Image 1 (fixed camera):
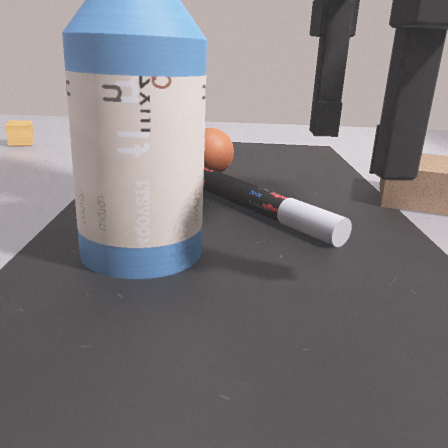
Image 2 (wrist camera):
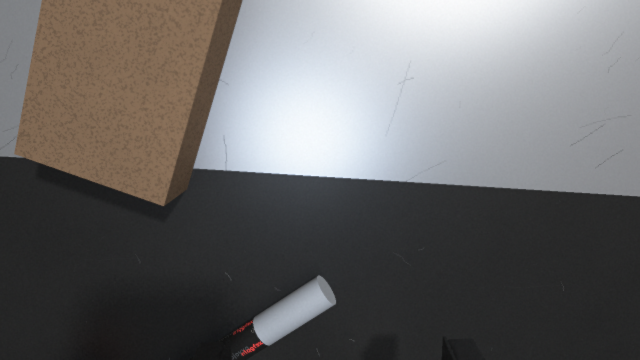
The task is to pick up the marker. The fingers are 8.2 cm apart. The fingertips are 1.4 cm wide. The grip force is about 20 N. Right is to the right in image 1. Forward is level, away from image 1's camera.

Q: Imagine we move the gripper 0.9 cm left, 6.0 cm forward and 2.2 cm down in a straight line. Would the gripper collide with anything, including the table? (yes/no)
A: no
